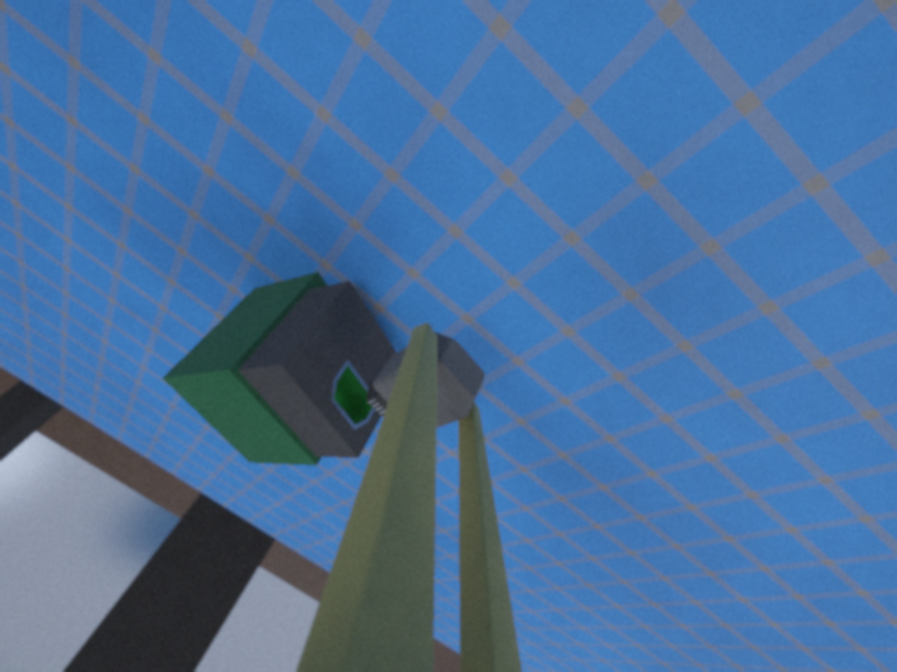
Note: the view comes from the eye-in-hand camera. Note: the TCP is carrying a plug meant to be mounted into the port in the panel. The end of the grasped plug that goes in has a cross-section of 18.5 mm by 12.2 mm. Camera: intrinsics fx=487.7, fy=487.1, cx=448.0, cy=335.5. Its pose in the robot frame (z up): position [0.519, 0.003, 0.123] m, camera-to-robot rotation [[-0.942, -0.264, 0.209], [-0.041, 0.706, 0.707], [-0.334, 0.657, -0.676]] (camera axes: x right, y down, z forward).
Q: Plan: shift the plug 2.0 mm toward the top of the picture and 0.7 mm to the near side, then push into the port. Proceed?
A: Not yet. Tilt the plug's rear end 14° toward the bottom of the picture and 13° to the far side, pivoting on its leading end. Roll it 5° counterclockwise, as seen from its rear end. Then make that move, and guide it straight in.
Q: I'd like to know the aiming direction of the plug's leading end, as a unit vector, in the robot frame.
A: [0.67, 0.75, 0.02]
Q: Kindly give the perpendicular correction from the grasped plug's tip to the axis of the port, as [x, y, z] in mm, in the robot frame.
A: [0.9, -1.7, -0.9]
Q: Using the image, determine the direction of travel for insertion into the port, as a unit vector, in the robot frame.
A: [0.88, 0.48, 0.00]
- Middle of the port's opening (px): (353, 397)
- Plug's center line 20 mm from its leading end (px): (429, 383)
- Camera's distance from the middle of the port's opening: 16.7 cm
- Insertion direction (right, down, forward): [-0.84, 0.11, 0.52]
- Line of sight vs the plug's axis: 40°
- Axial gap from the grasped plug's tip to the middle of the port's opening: 14.7 mm
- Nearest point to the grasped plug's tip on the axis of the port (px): (387, 395)
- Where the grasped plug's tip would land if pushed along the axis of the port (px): (355, 403)
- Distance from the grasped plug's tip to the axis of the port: 2.1 mm
